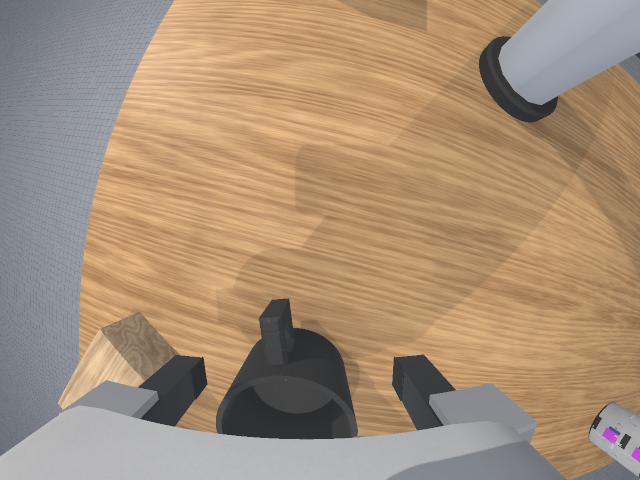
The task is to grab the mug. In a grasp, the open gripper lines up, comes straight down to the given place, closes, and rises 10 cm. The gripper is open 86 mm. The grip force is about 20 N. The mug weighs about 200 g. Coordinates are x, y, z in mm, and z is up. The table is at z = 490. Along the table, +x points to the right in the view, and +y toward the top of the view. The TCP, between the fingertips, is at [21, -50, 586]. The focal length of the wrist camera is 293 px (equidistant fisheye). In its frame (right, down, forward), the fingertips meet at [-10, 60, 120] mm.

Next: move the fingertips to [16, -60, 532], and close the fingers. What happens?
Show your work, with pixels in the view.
Open fingertips: [229, 347] and [363, 347]
Their height above the table: 42 mm
Way in: clear.
The fingers overlap it by 39 mm from their tips.
Width at the pads: 42 mm
Once gripped, the pads press on it head-on.
Weight: about 200 g
Center of mass: [290, 388], 31 mm horizontally from the middle of where it's gripped
The pads can hold that.
Answer: It's held firmly, and lifts cleanly.

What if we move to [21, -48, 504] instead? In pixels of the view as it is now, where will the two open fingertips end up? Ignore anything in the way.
[245, 320] and [364, 318]

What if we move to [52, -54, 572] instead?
[276, 369] and [442, 359]

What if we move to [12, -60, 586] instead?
[192, 387] and [373, 391]

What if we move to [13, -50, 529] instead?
[225, 332] and [359, 332]

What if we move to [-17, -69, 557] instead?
[169, 372] and [310, 381]

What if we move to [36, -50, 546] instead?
[255, 343] and [402, 339]

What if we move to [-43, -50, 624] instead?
[57, 378] and [230, 417]

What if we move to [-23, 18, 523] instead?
[176, 228] and [302, 225]
